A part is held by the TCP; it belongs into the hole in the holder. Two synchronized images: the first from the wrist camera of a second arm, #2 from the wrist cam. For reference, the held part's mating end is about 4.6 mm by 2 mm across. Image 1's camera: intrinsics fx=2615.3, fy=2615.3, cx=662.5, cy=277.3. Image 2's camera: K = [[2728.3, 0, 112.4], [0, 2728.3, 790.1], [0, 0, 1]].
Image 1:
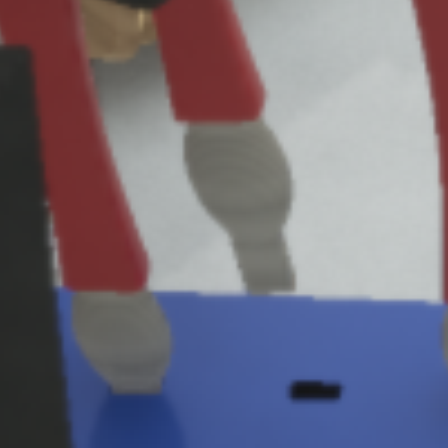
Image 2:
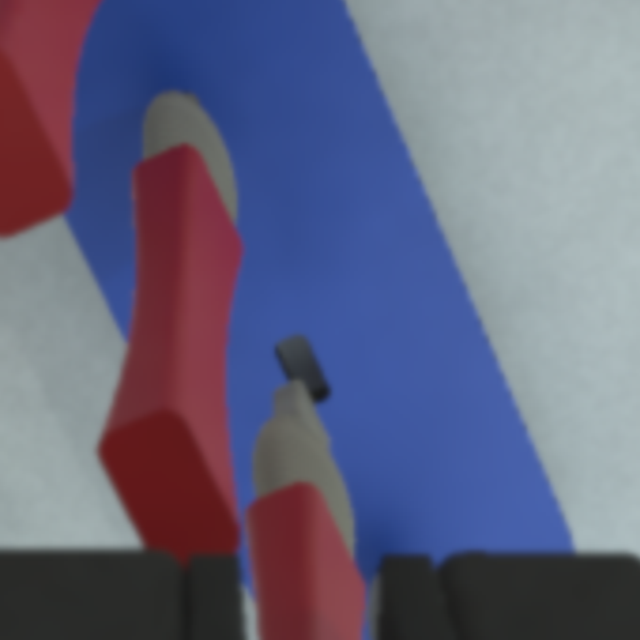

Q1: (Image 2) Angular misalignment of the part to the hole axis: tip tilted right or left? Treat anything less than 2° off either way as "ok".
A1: ok

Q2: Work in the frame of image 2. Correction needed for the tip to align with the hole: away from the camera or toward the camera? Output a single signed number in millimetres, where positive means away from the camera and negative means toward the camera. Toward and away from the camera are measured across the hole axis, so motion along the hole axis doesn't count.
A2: 2.6

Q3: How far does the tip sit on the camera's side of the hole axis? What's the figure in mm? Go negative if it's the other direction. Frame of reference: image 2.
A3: 2.6

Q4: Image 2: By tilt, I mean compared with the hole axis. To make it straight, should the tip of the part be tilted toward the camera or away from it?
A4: The tip should be tilted 4° toward the camera.

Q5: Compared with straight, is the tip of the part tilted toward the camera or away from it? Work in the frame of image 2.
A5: The tip is tilted 4° away from the camera.
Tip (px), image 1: (271, 286)
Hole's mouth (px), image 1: (315, 391)
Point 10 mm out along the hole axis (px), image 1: (303, 325)
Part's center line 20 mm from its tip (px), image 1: (227, 132)
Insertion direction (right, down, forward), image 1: [0.01, 0.64, 0.77]
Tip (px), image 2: (301, 417)
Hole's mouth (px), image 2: (302, 371)
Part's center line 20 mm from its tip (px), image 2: (304, 532)
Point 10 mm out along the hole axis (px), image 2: (305, 429)
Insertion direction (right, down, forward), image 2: [0.04, -0.49, 0.87]
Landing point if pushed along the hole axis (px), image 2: (297, 333)
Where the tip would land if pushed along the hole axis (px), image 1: (290, 384)

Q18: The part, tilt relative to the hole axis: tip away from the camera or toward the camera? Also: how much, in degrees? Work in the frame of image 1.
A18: 2° toward

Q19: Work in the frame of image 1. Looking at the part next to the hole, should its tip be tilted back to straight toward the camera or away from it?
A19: Its tip should be tilted back away from the camera.
